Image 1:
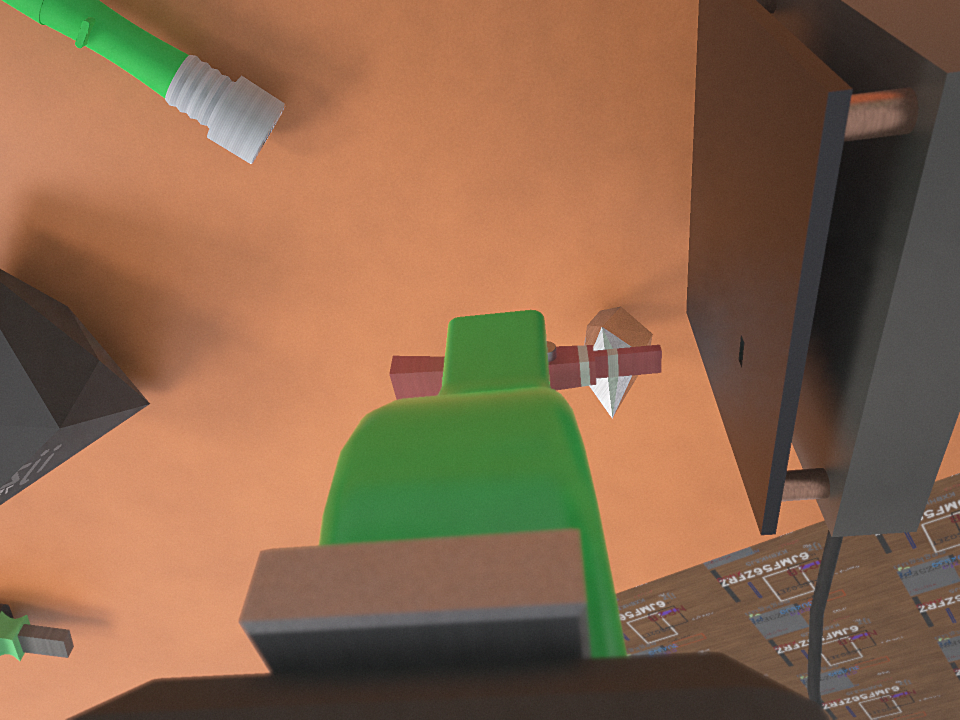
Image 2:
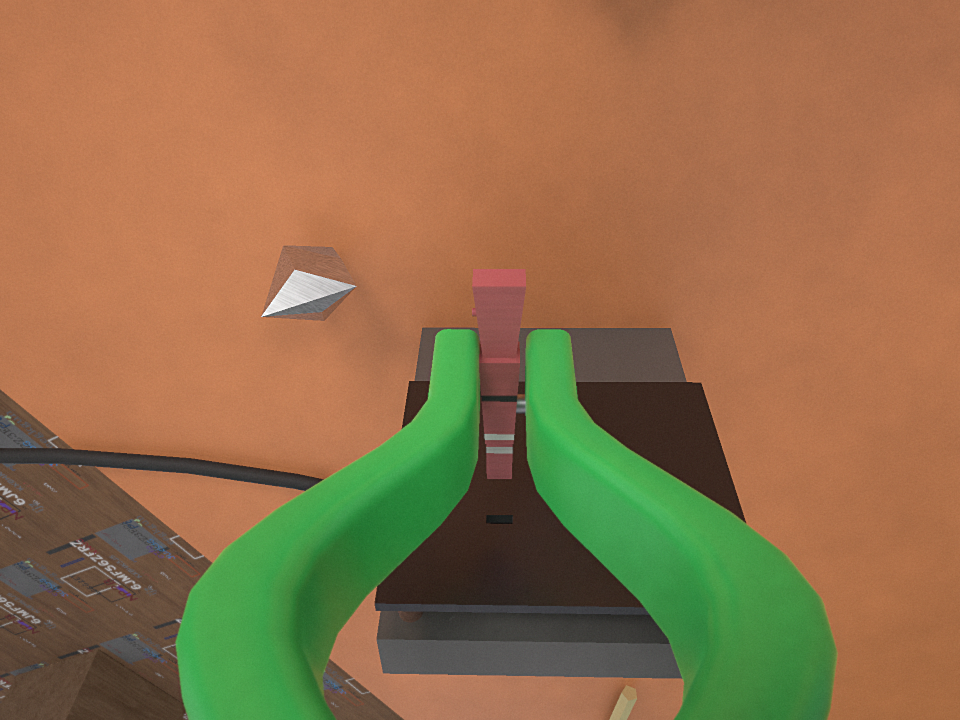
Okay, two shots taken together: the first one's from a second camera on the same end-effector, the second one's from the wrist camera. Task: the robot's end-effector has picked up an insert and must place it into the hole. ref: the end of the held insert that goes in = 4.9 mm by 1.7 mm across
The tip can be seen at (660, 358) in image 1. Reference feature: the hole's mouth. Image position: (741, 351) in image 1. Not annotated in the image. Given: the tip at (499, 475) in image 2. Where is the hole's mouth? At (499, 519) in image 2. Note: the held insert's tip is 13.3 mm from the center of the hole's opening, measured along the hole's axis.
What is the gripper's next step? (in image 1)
It's lined up and straight, so slide it straight in.
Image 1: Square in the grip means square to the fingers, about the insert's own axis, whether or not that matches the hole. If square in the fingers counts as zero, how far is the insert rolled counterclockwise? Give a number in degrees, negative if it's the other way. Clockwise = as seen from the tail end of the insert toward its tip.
0.0
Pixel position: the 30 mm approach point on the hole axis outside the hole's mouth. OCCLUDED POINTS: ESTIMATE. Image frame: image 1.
(561, 367)
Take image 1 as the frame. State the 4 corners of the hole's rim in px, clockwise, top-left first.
(741, 334), (744, 342), (741, 368), (738, 359)
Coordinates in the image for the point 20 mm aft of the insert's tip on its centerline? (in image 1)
(542, 369)
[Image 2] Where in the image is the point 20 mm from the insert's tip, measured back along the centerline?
(499, 400)
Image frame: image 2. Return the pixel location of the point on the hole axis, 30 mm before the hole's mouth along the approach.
(499, 413)
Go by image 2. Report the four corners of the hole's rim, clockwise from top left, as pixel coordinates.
(486, 514), (512, 515), (512, 523), (486, 523)
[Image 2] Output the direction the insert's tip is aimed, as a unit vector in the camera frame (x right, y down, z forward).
[0.02, 0.78, 0.62]
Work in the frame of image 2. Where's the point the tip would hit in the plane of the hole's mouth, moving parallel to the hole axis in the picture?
(499, 519)
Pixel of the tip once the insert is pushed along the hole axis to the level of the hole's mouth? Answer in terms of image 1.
(741, 351)
